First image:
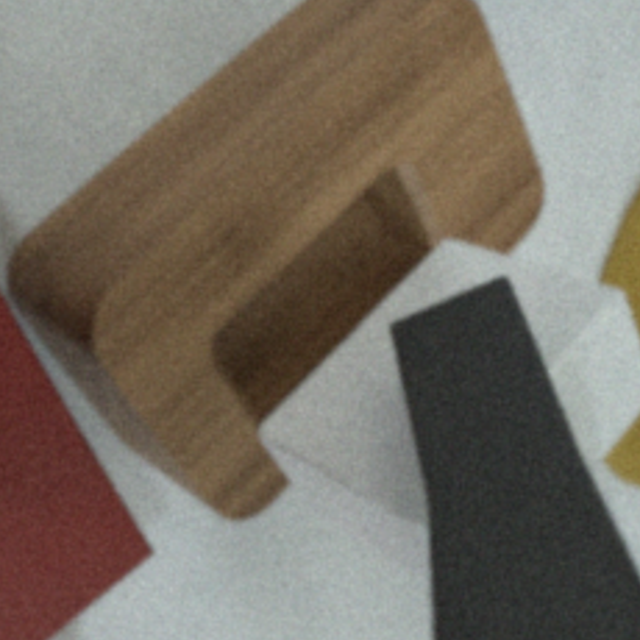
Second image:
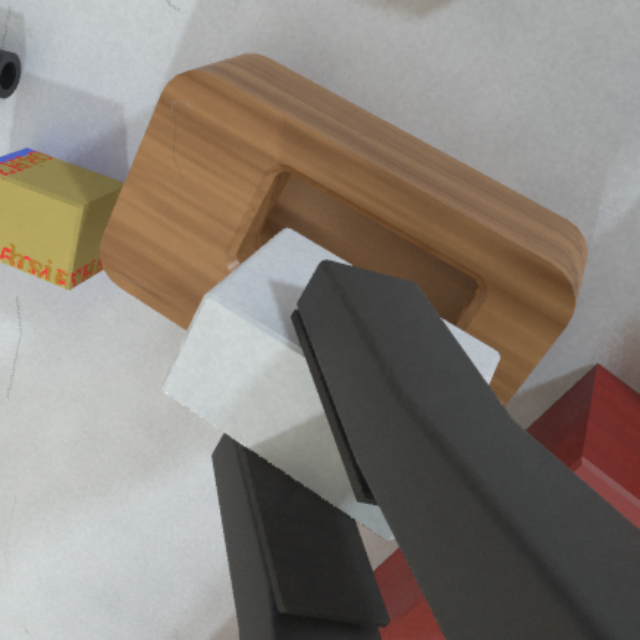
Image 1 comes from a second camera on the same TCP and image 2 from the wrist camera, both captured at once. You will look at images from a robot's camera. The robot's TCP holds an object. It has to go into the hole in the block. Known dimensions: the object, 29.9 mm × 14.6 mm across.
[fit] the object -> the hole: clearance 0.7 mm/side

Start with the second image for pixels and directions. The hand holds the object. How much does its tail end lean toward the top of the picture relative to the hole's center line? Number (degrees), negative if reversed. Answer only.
-2
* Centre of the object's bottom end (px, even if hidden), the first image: (381, 375)
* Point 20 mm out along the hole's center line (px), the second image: (302, 323)
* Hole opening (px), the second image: (347, 274)
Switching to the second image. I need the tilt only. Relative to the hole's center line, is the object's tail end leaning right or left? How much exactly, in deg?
Left, 1 degree
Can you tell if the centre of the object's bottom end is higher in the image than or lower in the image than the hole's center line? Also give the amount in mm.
Lower, 2 mm
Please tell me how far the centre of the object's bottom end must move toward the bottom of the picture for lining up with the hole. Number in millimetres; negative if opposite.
-2
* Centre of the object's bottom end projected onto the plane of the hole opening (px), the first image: (302, 338)
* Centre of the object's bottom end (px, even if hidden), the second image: (362, 331)
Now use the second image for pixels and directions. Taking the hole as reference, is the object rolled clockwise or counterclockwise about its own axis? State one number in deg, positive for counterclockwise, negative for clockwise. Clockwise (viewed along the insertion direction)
0
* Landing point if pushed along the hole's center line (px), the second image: (388, 297)
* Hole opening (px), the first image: (339, 300)
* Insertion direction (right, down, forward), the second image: [0.48, -0.33, 0.81]
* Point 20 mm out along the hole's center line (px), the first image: (462, 353)
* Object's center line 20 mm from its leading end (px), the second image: (310, 401)
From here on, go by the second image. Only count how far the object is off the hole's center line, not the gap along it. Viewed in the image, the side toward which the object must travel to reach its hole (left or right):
Left
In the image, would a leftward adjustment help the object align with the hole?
Yes
